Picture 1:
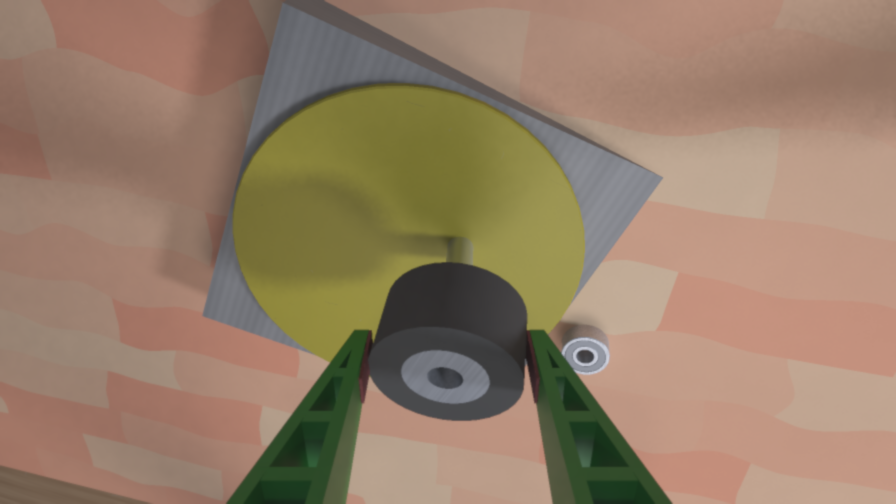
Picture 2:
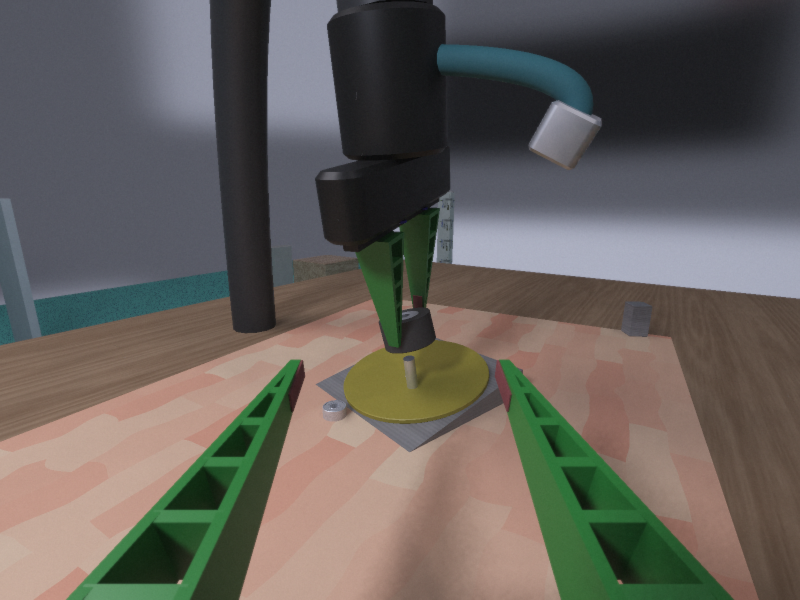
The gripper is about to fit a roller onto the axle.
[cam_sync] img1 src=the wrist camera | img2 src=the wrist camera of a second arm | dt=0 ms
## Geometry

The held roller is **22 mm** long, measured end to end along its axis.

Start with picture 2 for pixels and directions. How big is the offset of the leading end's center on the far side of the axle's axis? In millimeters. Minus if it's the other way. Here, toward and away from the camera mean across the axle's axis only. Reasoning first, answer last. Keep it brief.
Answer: Picture 2: leading end at (410, 343), axle at (408, 358)
Picture 1: leading end at (456, 311), axle at (457, 292)
Let g be the gap along the axis, d the offset away from picture 2's camera, and s the offset to the right in picture 2
s ≈ 3.1 mm
In picture 2 it looks 10.4 mm out along the axis: 0.87 g + 0.48 d = 10.4
In picture 1 it looks 0.0 mm across the axis (right is positive): -0.86 d - 0.51 s = 0.0
Solving: g = 13.0 mm, d = -1.8 mm
Final answer: -1.8
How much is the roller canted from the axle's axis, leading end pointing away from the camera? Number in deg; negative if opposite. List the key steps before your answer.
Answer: If it were straight, the roller would be seen about 63° from end-on
It's seen about 72° from end-on
Its tail end leans 72 - 63 = 9° farther from the camera, so its leading end points closer to the camera
Final answer: -9
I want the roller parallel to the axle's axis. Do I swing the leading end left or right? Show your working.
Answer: Leading end at (410, 343)
20 mm back along its center line: (404, 317)
If it were straight, that would be at (407, 318)
The difference has a component of 2.8 px left
At about 1.39 px/mm, that's 2.8 / 1.39 = 2.0 mm
Its tail end leans asin(2.0 / 20) = 6° that way, so its leading end points right
Final answer: left
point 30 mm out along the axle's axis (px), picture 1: (453, 366)
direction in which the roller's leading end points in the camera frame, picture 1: [0.14, -0.66, 0.73]
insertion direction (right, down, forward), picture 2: [0.13, 0.93, 0.35]
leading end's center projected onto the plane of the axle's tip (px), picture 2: (413, 358)
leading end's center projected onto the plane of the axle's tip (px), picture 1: (458, 282)
